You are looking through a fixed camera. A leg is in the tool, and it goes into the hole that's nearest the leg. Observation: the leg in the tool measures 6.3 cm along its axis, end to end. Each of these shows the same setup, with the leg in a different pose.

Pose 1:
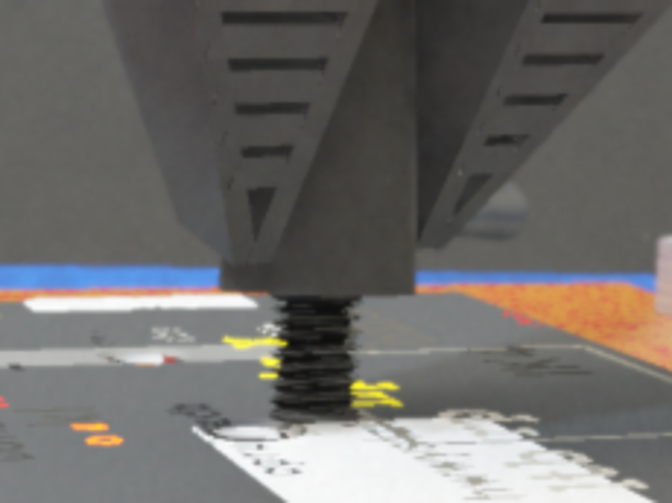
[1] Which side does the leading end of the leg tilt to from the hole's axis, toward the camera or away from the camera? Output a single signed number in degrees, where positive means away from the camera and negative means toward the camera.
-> -6
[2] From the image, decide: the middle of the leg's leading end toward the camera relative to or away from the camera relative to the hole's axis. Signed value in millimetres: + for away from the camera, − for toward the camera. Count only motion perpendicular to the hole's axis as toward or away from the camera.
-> 2
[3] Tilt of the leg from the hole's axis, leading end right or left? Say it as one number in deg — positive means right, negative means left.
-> 0
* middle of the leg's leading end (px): [313, 418]

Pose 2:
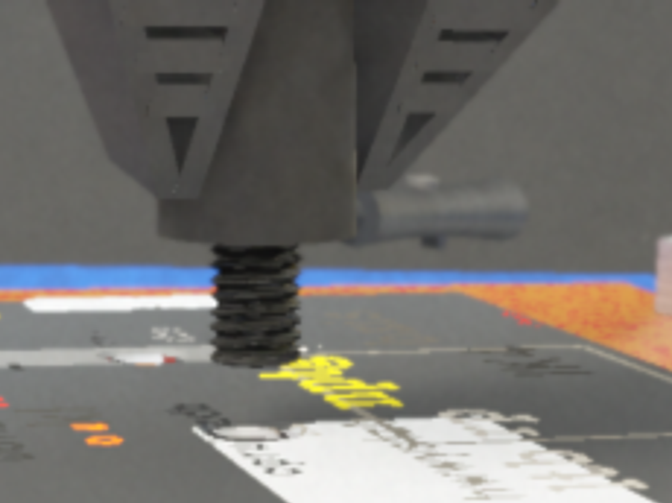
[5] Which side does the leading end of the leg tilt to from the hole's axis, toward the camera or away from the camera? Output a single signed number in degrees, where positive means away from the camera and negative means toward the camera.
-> 1
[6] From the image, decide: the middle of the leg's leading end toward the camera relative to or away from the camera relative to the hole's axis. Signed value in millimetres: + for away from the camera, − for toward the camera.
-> 2
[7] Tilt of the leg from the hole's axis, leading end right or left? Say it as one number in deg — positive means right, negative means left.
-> 1
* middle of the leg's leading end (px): [255, 360]

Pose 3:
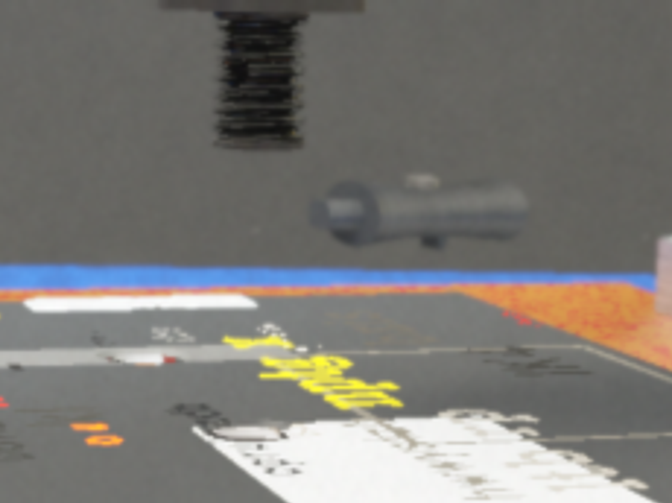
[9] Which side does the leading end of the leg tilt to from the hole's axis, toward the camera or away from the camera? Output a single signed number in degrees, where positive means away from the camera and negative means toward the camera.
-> 0
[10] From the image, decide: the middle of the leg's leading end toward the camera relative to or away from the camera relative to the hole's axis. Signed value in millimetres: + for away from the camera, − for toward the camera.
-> 0
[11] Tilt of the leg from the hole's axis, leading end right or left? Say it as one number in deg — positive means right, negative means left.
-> 0
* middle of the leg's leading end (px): [258, 147]

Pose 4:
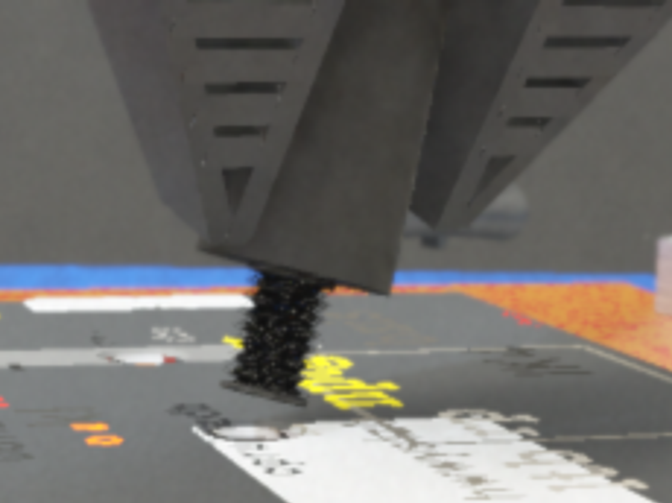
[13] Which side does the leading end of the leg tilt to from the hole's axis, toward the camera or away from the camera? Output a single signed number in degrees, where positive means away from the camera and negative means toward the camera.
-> -9
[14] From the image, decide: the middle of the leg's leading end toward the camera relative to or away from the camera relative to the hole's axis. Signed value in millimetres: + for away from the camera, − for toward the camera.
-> -1
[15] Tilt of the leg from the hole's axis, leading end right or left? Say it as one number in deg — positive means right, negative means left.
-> -12
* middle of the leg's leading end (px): [262, 397]

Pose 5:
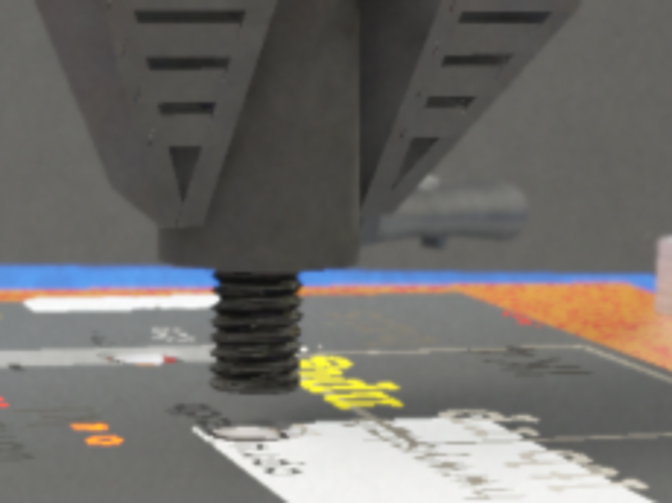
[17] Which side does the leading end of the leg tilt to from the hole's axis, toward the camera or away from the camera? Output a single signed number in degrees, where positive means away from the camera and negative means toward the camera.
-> 0
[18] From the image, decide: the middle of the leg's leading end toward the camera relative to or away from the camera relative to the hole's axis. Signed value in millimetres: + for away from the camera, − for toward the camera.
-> 0
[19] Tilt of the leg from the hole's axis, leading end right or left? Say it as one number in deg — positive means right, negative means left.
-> 0
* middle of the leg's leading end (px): [254, 387]

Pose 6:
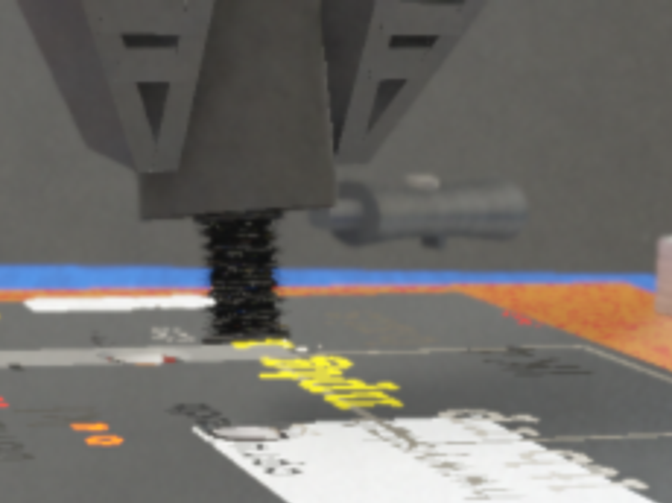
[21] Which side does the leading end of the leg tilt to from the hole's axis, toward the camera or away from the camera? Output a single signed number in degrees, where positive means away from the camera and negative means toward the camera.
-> -7
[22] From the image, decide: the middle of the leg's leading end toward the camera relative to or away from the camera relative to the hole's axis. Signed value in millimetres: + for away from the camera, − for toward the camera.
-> 1
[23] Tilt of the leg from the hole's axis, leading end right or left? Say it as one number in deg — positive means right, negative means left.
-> 5
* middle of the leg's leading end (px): [246, 341]

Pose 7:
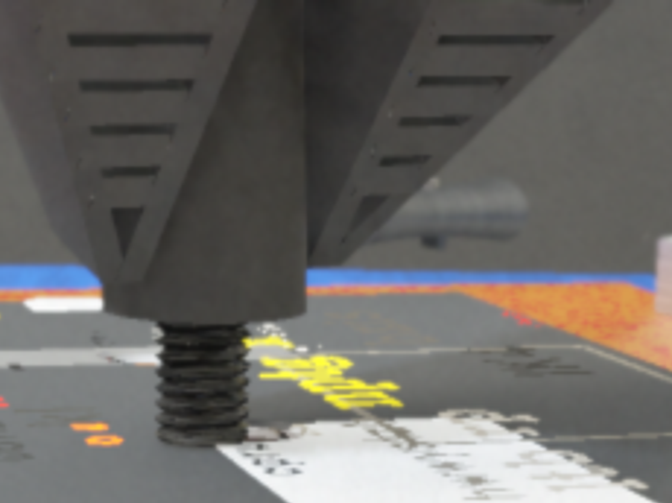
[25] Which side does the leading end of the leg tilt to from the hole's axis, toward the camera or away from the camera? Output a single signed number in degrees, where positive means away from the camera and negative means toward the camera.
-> 0
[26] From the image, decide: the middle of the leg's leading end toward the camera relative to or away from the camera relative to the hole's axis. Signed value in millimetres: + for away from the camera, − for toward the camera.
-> -7
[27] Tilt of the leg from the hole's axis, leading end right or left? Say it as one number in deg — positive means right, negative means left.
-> 0
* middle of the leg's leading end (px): [201, 437]

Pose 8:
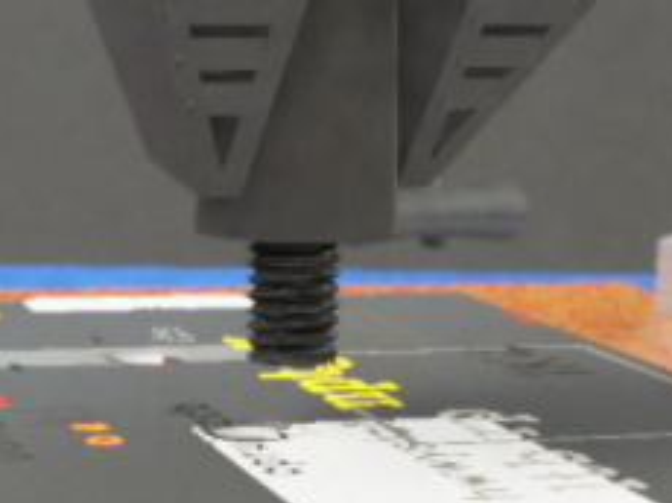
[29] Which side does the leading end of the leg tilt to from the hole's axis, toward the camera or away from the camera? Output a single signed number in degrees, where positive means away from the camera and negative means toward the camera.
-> 0
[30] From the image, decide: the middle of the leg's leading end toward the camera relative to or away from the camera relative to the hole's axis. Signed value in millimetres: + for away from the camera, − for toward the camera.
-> 0
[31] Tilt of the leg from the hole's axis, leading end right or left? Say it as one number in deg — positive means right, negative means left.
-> 0
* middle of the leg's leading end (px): [291, 359]
